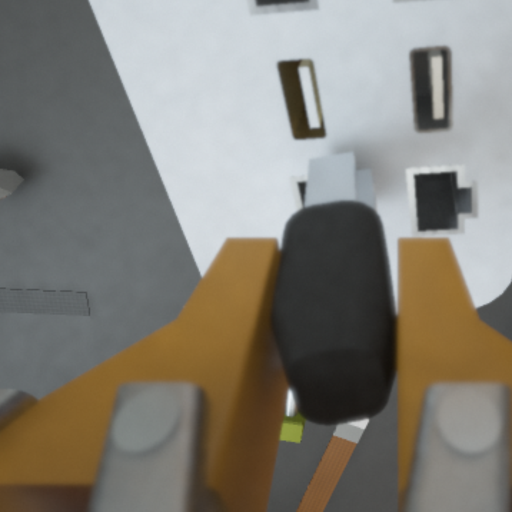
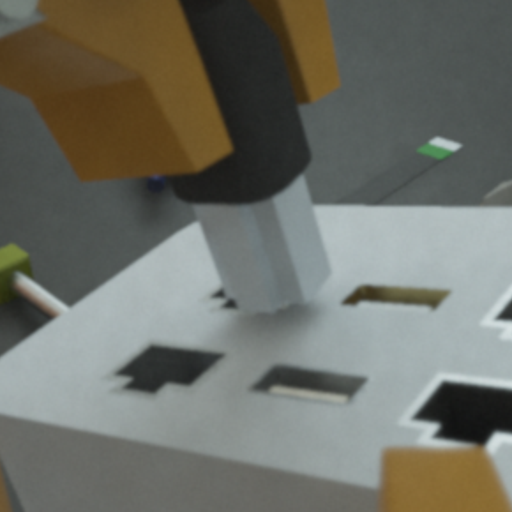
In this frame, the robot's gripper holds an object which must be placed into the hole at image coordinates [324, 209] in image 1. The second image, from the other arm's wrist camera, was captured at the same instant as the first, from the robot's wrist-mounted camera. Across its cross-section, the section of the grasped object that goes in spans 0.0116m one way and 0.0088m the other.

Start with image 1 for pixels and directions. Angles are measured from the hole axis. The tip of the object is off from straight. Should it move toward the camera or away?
toward
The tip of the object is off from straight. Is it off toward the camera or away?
away
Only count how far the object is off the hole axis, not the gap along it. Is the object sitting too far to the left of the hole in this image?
No
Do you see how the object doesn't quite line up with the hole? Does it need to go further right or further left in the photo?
It needs to go further left.
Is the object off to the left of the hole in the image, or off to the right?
It's off to the right.
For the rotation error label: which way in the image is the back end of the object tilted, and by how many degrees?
Right, 5°
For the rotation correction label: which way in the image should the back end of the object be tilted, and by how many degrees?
Left, 5°
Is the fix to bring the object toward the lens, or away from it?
Away from the lens, 6.8 mm.
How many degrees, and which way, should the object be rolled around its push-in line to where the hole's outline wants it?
2° clockwise.
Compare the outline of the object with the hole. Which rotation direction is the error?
Counterclockwise
